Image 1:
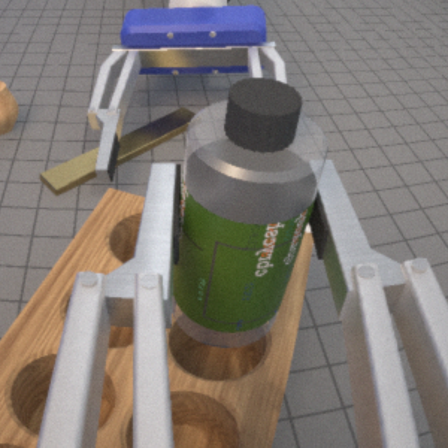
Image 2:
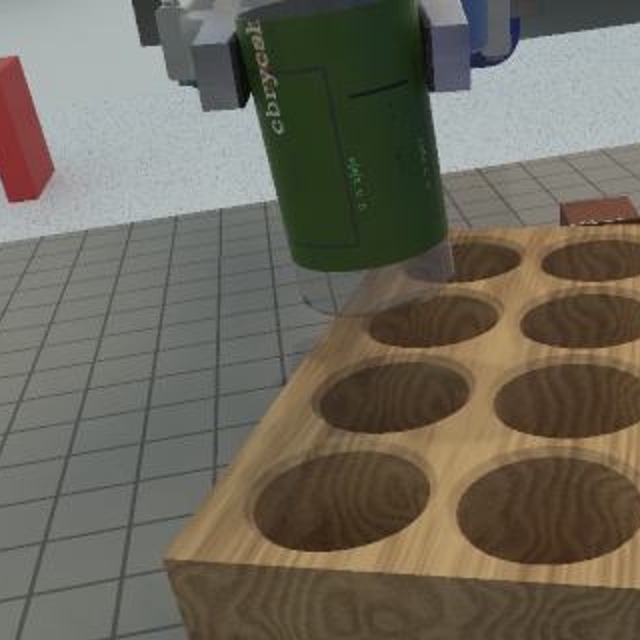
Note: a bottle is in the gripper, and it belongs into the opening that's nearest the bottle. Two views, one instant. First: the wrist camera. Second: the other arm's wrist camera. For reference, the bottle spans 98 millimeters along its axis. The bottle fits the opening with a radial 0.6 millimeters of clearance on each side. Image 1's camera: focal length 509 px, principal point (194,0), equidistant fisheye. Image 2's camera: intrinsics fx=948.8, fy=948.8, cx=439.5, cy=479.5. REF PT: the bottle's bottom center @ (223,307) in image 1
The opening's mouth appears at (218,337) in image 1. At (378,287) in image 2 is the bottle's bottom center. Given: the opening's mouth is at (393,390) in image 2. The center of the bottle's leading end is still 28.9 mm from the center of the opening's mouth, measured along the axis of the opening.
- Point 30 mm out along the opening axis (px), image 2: (378,288)
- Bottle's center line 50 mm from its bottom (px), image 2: (340,88)
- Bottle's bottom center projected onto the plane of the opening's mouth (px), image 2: (392,384)
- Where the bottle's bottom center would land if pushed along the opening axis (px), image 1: (218,344)
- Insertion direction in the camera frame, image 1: [-0.04, 0.94, 0.34]
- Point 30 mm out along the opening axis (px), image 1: (223,298)
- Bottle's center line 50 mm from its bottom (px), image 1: (242,219)
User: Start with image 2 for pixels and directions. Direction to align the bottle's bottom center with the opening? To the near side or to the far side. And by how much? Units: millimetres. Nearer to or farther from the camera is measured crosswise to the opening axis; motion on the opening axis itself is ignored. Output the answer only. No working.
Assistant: Near side, 3 mm
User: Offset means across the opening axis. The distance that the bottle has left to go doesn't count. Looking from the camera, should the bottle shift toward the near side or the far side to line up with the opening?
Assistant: Near side
